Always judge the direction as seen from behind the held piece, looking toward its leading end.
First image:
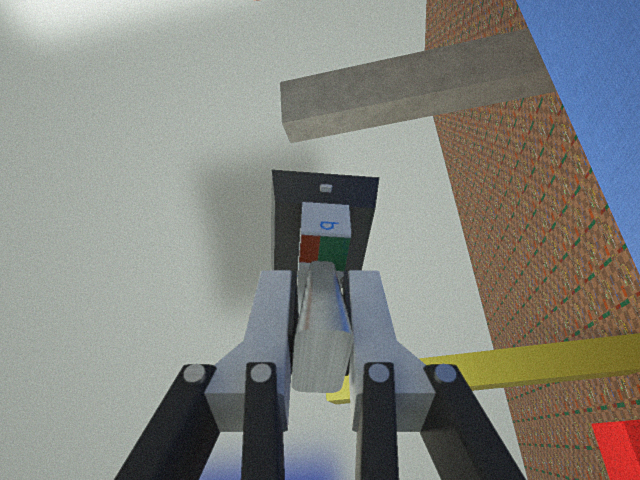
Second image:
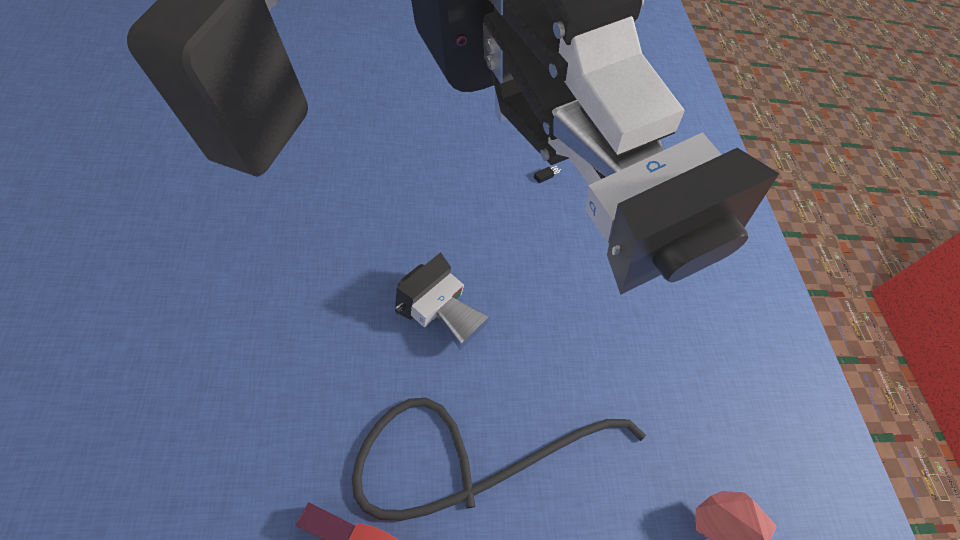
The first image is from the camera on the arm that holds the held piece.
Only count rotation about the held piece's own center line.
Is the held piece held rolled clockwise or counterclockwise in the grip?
Clockwise
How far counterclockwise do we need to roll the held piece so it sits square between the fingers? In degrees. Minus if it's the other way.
5
